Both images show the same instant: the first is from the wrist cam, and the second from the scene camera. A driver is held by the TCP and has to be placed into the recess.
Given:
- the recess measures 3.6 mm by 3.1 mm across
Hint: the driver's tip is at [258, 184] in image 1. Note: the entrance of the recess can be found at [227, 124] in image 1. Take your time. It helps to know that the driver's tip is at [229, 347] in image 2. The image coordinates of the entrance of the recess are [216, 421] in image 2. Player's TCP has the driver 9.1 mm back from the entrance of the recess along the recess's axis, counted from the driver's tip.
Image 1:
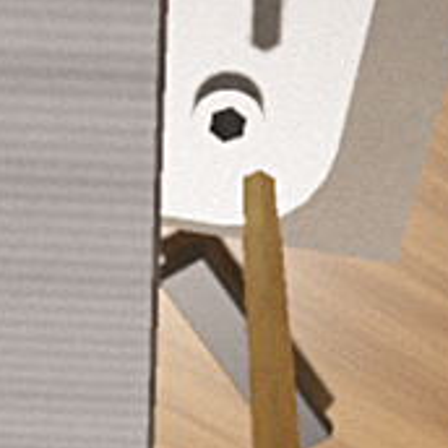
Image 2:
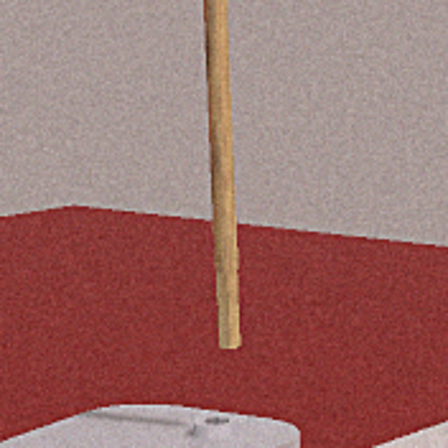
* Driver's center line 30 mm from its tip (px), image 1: [271, 378]
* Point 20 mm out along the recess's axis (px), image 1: [228, 240]
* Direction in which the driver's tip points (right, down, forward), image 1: [0.01, -0.58, 0.82]
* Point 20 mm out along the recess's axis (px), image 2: [214, 266]
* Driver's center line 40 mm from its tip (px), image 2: [216, 35]
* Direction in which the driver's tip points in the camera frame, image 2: [0.04, 1.00, 0.08]
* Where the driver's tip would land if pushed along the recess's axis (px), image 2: [230, 417]
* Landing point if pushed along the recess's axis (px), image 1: [256, 134]

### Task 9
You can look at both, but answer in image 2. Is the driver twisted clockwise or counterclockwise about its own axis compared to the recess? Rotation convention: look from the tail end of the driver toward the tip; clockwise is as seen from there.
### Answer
Counterclockwise

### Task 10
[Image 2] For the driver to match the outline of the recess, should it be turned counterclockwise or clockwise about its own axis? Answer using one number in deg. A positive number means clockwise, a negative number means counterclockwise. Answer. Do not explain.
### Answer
+8

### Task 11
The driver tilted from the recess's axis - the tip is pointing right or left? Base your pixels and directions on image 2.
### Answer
Right

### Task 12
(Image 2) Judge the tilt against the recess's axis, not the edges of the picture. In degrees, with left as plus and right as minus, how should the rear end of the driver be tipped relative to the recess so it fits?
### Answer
-2°

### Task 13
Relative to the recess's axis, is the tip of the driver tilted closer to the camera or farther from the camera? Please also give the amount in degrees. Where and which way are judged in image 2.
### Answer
Closer, 1 degree

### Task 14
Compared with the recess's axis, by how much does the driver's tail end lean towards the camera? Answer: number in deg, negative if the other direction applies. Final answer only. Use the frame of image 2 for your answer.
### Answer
-1

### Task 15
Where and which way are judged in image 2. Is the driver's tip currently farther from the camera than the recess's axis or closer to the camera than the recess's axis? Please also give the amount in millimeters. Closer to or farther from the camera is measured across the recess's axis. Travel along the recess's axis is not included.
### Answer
Farther, 1.9 mm

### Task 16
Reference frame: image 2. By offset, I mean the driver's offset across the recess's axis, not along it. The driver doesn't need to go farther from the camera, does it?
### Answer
No, it doesn't.

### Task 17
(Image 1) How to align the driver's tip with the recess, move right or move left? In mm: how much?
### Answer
Left, 2.4 mm

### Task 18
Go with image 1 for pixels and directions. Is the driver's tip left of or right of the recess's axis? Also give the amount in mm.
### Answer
Right, 2.4 mm
